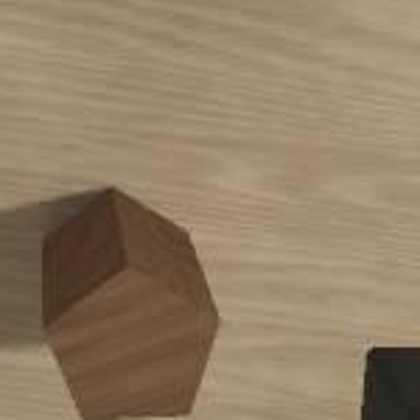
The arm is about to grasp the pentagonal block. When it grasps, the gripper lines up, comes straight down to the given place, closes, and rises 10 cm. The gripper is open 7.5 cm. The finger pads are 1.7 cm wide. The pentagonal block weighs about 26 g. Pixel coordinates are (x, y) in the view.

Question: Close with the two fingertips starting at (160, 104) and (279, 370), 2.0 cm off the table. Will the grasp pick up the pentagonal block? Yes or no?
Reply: No
